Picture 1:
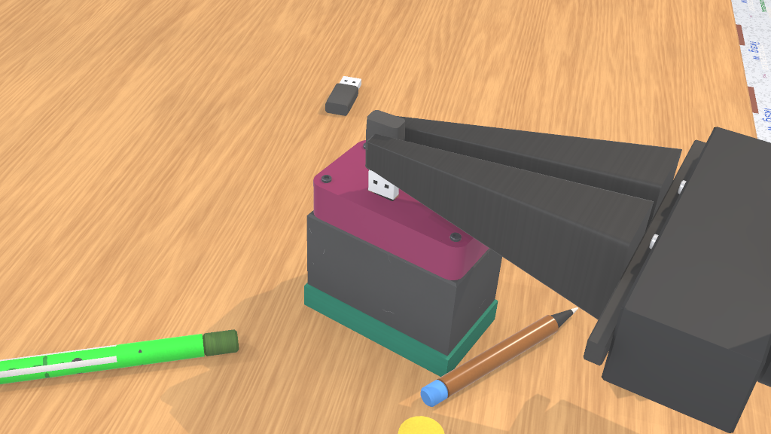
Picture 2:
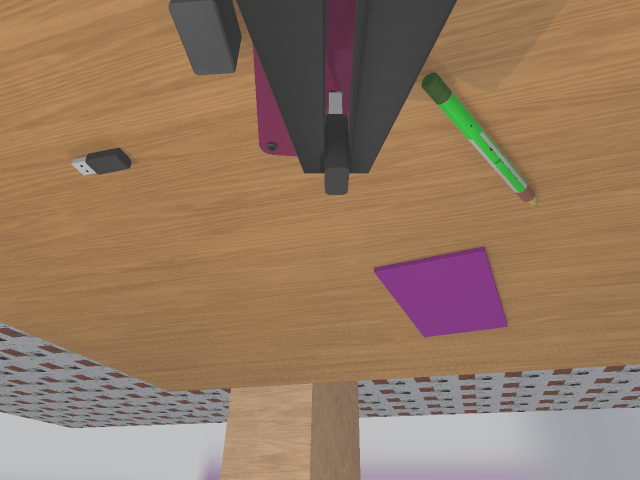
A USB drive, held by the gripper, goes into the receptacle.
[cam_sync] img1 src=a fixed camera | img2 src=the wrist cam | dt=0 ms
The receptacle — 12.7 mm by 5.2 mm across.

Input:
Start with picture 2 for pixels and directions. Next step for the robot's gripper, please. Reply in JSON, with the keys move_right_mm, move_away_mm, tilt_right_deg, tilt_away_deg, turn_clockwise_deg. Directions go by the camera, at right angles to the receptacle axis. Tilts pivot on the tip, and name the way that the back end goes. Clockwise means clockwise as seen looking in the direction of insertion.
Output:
{"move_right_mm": -0.1, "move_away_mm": 0.1, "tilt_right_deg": -1, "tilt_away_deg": 0, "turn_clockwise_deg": 4}

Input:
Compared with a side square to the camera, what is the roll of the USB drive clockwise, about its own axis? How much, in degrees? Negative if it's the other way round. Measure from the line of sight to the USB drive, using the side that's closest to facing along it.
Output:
3
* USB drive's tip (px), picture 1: x=383, y=192
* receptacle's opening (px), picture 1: x=383, y=192
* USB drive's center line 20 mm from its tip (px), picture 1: x=384, y=152
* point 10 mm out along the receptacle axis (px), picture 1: x=384, y=173
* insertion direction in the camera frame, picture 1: [-0.05, 0.78, 0.63]
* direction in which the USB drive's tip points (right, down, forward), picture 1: [-0.03, 0.77, 0.64]
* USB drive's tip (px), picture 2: x=334, y=104
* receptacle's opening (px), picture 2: x=334, y=104
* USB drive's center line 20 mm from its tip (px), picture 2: x=335, y=145
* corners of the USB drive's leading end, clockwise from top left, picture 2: x=329, y=91, x=341, y=91, x=340, y=117, x=328, y=117
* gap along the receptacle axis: 0.2 mm
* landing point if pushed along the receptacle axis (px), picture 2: x=334, y=104
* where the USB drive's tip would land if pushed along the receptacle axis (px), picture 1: x=383, y=192

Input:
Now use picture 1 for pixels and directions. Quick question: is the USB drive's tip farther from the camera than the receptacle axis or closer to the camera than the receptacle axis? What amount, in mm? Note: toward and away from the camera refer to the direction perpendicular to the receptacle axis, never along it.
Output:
0.1 mm closer
